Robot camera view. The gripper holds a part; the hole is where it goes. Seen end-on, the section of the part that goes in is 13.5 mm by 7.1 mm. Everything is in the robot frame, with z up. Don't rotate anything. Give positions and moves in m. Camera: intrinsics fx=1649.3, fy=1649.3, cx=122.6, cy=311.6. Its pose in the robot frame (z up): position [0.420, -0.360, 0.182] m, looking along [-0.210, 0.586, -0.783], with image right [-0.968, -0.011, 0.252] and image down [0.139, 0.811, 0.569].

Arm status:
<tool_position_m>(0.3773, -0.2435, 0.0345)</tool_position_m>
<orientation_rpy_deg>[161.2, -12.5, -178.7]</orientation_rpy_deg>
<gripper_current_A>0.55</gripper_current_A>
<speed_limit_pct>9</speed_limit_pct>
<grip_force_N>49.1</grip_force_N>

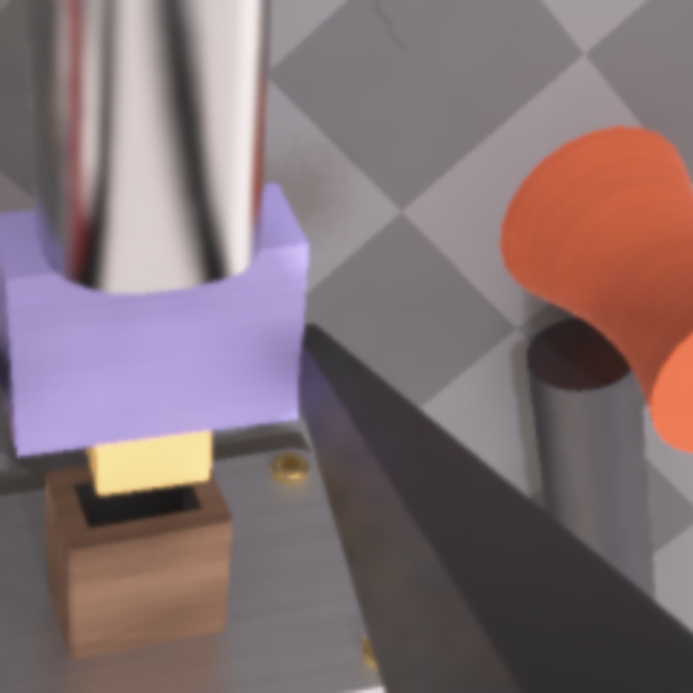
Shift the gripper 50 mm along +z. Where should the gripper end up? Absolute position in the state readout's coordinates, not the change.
(0.3773, -0.2435, 0.0845)
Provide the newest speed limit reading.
9%
